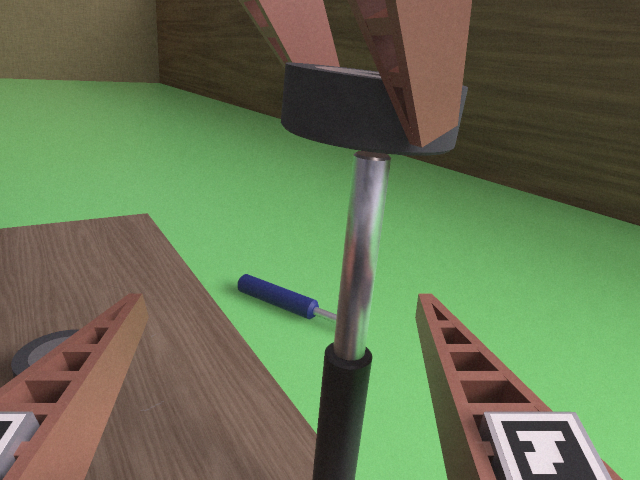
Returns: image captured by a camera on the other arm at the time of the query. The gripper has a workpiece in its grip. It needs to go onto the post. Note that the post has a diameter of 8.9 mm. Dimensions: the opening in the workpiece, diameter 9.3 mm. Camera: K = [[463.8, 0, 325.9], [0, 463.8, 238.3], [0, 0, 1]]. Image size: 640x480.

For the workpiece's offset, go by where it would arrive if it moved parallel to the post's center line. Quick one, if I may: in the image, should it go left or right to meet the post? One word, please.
right

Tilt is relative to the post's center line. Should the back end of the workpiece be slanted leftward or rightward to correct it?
It should be slanted leftward.

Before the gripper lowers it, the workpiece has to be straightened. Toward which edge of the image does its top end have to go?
Left

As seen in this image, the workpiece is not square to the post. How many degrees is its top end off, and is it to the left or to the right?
2 degrees, to the right
